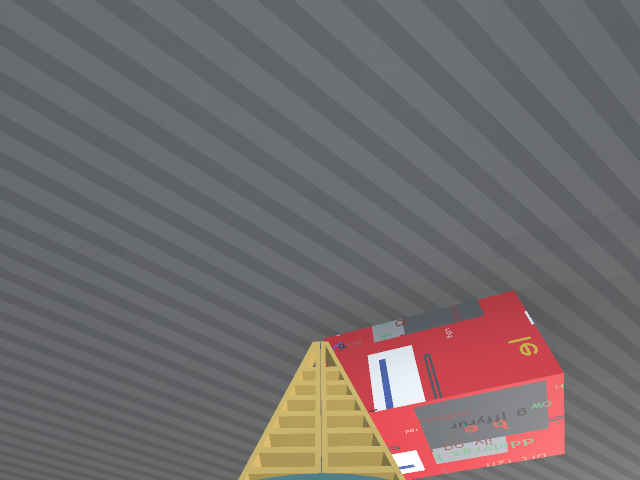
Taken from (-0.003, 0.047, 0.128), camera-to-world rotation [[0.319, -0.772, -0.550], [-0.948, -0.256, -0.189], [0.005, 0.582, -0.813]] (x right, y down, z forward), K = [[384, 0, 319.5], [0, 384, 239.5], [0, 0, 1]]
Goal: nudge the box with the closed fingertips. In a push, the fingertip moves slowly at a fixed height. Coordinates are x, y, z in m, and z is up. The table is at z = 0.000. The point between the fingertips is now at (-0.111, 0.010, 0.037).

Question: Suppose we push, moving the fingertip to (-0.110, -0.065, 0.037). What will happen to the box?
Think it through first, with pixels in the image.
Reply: The push goes from (320, 349) to (498, 385).
In the image, it goes mostly right.
The center of mass is at (437, 393). Projected to the push's height, it's at (446, 425).
The push's line passes above the center of mass.
Pushing right, above the center of mass, turns it clockwise.
Answer: It slides, and turns clockwise by about 15° (seen from above).

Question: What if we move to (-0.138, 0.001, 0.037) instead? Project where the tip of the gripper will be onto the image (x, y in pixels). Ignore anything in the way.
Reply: (321, 394)

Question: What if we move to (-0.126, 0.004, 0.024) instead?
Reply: (321, 349)

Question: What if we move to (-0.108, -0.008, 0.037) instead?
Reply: (367, 354)
